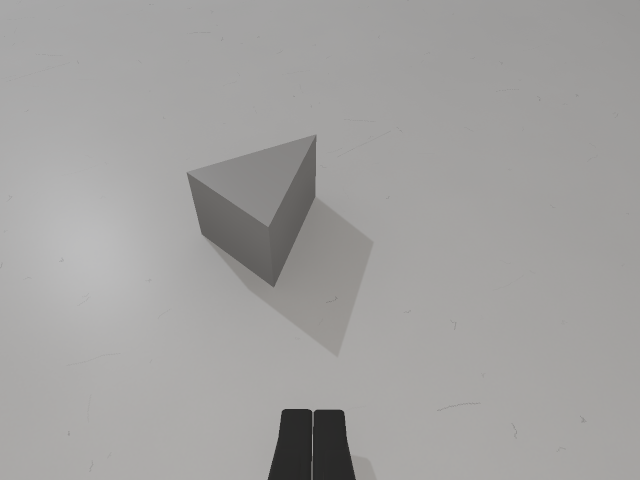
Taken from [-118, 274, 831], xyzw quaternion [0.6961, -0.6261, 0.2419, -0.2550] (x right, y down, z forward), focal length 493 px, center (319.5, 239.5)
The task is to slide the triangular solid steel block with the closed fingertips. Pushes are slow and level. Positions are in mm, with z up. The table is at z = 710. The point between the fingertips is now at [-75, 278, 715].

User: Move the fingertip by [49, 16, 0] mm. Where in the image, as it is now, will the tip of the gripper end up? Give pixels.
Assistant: [276, 259]

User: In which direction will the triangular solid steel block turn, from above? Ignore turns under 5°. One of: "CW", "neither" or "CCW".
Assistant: neither

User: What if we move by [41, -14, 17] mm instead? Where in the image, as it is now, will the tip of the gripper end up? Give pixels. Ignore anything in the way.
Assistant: [384, 249]
